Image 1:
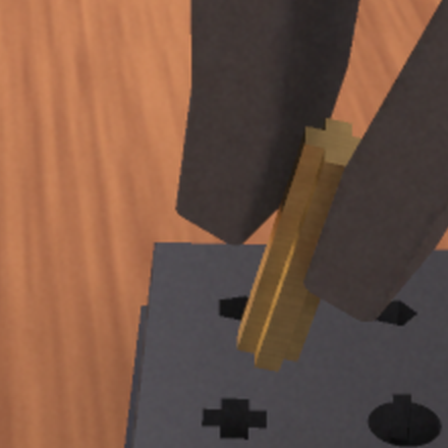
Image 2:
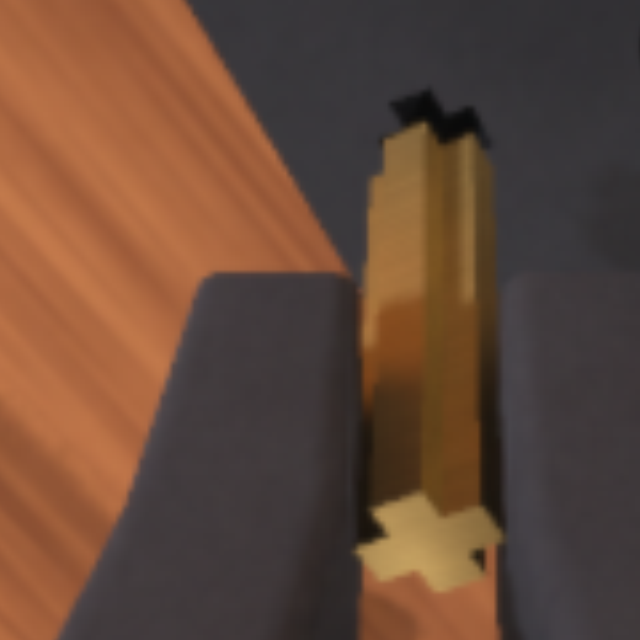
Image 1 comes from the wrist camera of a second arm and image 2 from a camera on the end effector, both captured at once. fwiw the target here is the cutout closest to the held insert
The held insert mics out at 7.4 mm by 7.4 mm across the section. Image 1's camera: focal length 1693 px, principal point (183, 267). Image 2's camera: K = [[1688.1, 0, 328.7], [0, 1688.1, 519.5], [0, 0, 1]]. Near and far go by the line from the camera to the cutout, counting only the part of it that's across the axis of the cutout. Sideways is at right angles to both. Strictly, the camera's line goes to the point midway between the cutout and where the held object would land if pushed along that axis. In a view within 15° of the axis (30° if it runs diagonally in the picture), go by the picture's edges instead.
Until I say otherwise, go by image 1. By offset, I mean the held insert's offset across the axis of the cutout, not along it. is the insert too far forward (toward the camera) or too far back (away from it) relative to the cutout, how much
too far back, 2.2 mm
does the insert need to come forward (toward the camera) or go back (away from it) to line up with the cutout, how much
forward, 2.2 mm
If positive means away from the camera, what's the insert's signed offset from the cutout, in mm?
+2.2 mm
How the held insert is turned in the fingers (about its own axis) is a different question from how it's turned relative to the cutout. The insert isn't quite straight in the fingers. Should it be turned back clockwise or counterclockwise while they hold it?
It should be turned back clockwise, 28 degrees.
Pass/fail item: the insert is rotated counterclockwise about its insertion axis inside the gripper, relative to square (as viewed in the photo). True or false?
True
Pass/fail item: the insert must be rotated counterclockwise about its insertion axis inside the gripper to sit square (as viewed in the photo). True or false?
False
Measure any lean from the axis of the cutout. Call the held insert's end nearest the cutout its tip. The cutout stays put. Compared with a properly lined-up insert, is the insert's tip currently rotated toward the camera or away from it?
The tip is rotated 10° away from the camera.
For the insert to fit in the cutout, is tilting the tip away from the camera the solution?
No
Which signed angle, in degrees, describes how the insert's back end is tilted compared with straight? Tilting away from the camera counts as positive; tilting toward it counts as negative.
-10°
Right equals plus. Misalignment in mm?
3.7 mm
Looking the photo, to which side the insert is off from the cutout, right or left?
Right
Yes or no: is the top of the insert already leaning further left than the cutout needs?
no
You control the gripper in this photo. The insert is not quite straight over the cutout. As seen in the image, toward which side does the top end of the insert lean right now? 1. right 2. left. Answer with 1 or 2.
1
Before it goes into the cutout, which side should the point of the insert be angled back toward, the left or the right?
It should be angled back toward the right.
